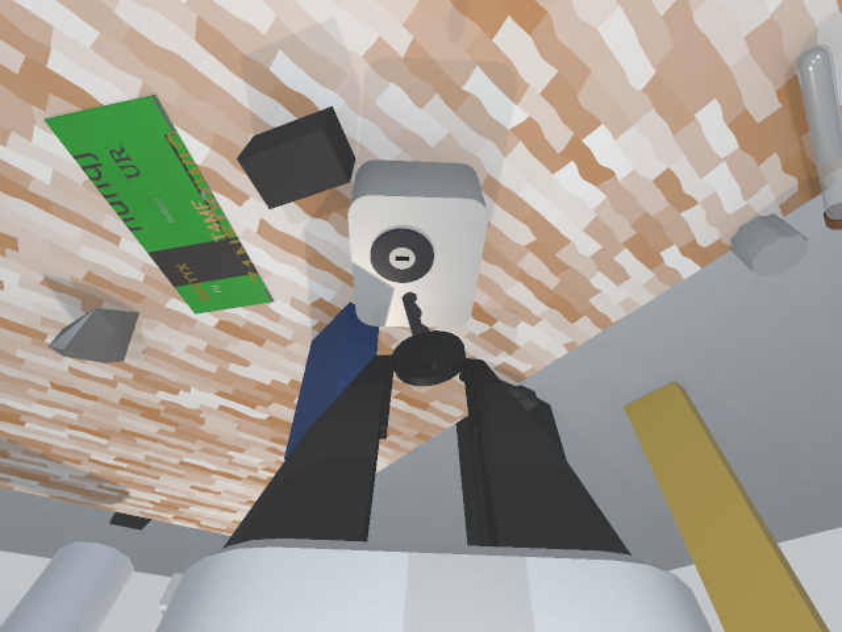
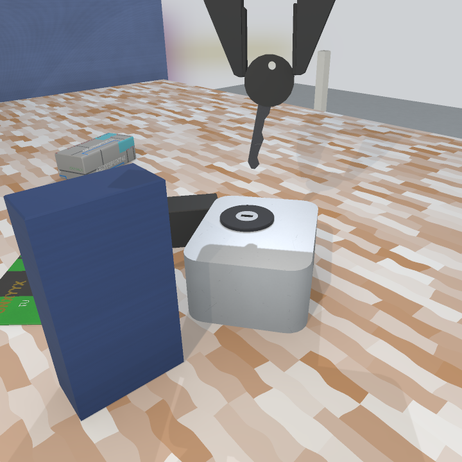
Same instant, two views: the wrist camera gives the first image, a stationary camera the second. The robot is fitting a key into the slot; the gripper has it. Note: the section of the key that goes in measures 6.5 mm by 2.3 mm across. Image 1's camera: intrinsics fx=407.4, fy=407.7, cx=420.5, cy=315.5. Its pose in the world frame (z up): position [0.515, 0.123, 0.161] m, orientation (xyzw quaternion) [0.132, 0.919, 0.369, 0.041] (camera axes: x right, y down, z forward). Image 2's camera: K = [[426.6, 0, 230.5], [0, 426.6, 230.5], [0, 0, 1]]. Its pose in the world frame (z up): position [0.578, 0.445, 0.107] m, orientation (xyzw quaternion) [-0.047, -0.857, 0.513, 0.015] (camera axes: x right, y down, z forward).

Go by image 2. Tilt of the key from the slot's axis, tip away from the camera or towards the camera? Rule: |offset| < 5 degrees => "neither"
towards
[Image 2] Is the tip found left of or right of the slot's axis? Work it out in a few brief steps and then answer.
Tip at [252, 168], slot at [246, 215]
Gap along the axis ≈ 27.8 mm
Pushed straight in, it lands at [252, 215]
Its miss has a component of 5.9 px right
Scale that way ≈ 1.78 px/mm
Offset = 5.9 / 1.78 = 3.3 mm
Answer: right
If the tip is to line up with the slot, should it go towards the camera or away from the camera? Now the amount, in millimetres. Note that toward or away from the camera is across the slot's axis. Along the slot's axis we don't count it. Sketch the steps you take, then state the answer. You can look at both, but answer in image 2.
Image 2: tip at [252, 168], slot at [246, 215]
Image 1: tip at [408, 294], slot at [402, 258]
Let g be the gap along the axis, d the offset away from image 2's camera, and s the offset to the right in image 2
s ≈ 3.3 mm
In image 2 it looks 25.2 mm out along the axis: 0.9 g + 0.44 d = 25.2
In image 1 it looks 15.2 mm out along the axis: 0.58 g - 0.8 d - 0.15 s = 15.2
Solving: g = 27.8 mm, d = 0.5 mm
Answer: towards, 0.5 mm
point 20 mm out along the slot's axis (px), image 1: [401, 285]
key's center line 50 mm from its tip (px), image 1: [432, 366]
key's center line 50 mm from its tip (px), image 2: [271, 69]
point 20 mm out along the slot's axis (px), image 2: [246, 182]
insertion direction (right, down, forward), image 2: [0.02, 0.88, 0.47]
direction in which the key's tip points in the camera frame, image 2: [-0.17, 0.94, 0.30]
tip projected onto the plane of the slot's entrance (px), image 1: [408, 256]
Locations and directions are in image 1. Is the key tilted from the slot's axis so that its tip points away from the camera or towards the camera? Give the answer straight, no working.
away
